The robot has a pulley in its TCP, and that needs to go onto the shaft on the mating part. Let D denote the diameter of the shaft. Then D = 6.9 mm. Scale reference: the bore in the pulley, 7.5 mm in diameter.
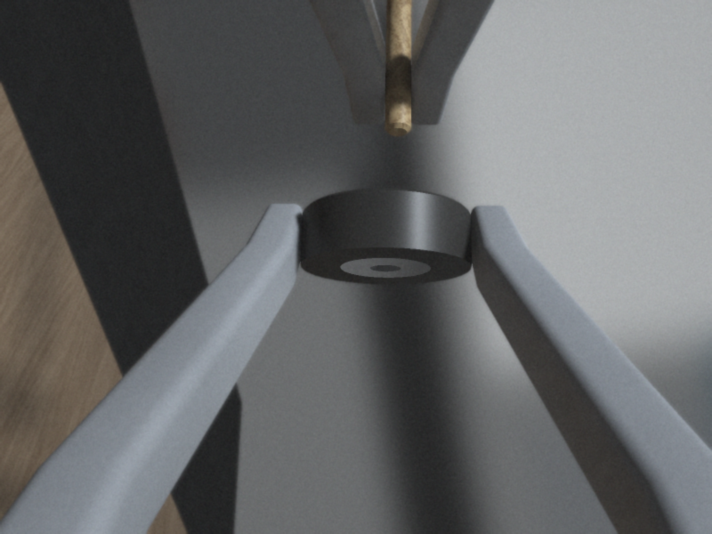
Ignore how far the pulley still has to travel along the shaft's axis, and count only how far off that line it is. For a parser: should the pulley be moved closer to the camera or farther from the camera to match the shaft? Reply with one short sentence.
It should be moved farther from the camera.
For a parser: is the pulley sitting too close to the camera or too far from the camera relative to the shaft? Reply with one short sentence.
It is too close to the camera.
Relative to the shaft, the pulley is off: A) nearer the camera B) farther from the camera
A
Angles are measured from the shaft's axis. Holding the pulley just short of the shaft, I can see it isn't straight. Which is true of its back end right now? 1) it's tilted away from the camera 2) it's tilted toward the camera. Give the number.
1
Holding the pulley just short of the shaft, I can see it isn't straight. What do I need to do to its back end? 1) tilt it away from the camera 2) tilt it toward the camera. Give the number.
2
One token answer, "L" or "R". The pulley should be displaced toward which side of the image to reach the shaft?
R
